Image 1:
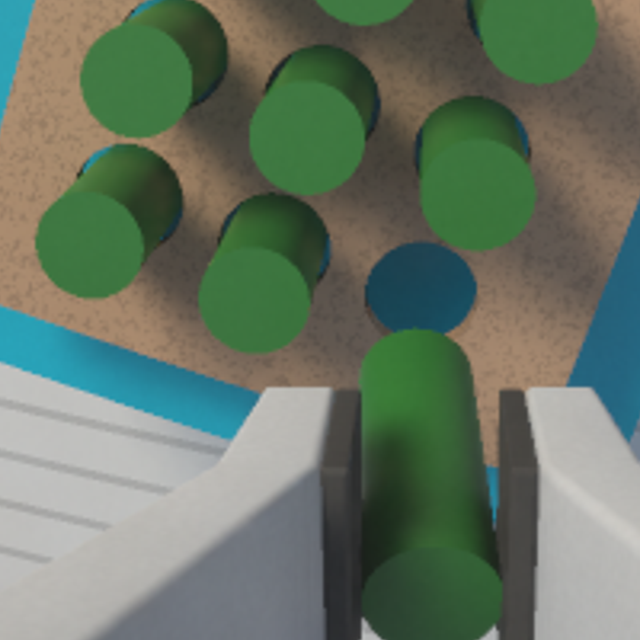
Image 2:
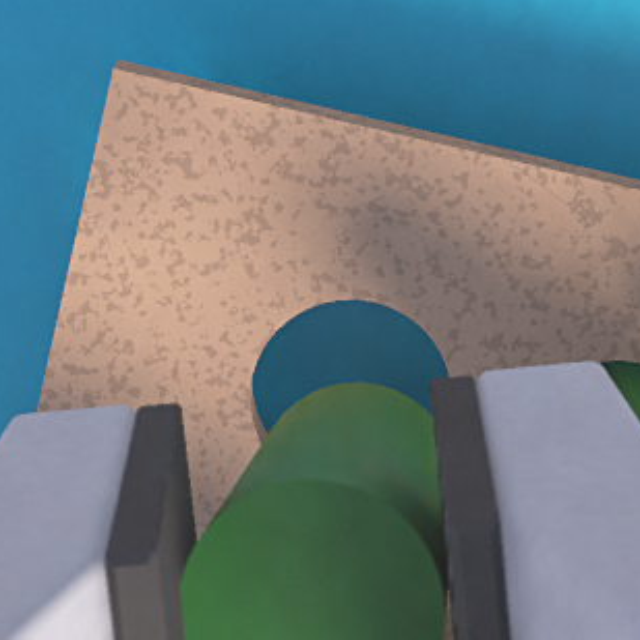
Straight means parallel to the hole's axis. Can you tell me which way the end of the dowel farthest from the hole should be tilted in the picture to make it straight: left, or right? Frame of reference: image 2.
Right
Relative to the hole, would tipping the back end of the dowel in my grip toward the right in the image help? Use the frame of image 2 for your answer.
Yes
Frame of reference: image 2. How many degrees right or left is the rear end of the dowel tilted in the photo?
3° left.
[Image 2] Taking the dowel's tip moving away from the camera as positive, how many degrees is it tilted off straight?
9°
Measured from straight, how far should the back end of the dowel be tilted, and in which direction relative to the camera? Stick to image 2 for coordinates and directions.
9°, away from the camera
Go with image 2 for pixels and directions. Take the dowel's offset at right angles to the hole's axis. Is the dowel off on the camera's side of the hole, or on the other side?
the camera's side
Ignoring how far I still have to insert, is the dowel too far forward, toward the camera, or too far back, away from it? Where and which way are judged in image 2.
It's too far forward.
